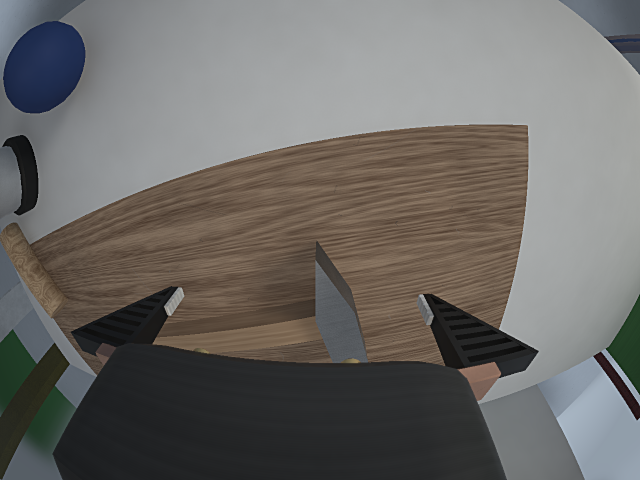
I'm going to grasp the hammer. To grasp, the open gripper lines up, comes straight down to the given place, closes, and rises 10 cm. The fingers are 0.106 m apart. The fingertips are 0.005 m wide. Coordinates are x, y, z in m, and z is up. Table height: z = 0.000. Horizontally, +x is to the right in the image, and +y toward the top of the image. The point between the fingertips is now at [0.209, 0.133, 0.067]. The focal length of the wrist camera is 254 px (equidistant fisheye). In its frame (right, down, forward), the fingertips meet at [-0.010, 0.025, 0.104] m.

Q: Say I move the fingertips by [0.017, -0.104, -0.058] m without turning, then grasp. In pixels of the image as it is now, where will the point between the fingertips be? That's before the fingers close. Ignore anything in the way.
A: [329, 352]

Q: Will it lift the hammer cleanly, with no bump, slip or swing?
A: No.

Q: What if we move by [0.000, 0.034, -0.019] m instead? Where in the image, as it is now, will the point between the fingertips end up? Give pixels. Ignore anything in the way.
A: [296, 207]
